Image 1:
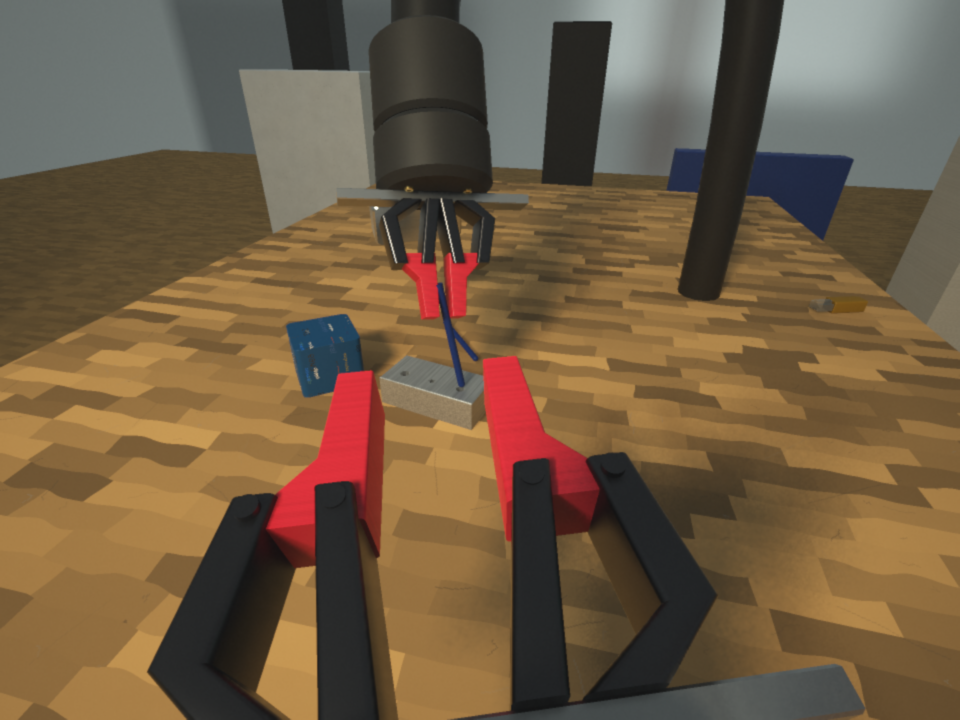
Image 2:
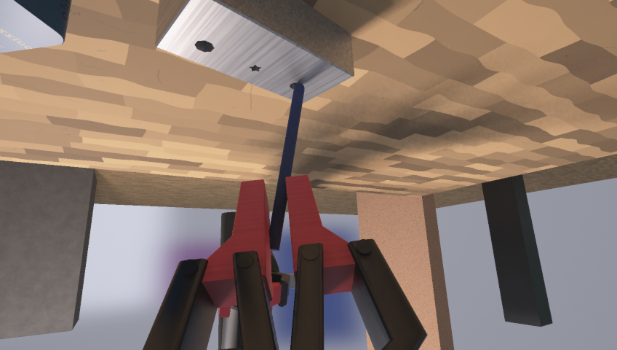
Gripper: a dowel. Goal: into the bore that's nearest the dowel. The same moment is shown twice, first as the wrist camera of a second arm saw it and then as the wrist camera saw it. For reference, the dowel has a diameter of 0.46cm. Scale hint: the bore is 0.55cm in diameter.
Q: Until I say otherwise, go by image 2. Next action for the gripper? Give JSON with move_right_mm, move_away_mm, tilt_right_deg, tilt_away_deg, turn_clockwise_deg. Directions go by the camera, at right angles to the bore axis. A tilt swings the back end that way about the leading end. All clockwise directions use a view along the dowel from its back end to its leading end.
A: {"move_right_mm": -1.7, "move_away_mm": 1.7, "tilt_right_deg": 9, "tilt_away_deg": 7, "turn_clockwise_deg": 0}
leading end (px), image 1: (462, 386)
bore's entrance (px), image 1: (460, 389)
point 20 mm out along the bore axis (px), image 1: (459, 362)
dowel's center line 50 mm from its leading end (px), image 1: (445, 314)
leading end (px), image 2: (300, 84)
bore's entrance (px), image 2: (295, 86)
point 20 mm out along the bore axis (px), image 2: (297, 129)
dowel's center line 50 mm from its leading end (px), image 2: (281, 196)
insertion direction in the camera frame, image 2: [-0.03, -0.97, 0.25]
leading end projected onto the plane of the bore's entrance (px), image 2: (299, 83)
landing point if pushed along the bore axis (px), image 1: (462, 387)
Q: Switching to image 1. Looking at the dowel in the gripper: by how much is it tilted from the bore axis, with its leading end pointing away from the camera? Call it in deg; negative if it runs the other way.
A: -4
